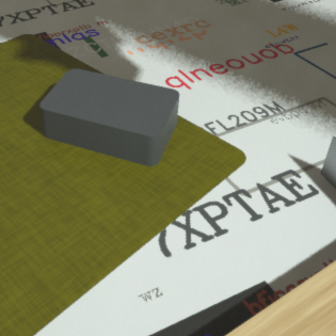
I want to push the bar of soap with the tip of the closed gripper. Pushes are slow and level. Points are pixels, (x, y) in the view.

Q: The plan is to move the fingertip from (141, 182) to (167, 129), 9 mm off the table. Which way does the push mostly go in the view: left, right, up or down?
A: up

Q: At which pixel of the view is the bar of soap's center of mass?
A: (109, 113)

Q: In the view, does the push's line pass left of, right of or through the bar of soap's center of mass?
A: Right of it

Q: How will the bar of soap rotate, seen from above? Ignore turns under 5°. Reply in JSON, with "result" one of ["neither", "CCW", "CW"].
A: {"result": "CCW"}
